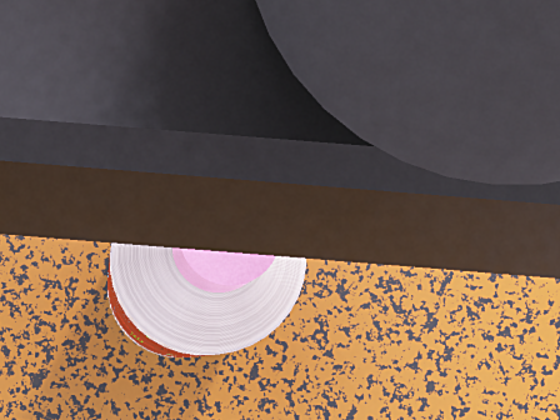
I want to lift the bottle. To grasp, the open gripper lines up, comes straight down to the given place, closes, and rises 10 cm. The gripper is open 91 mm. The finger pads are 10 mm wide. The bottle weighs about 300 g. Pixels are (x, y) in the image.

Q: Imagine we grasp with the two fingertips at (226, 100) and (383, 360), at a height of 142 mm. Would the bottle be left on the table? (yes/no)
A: yes
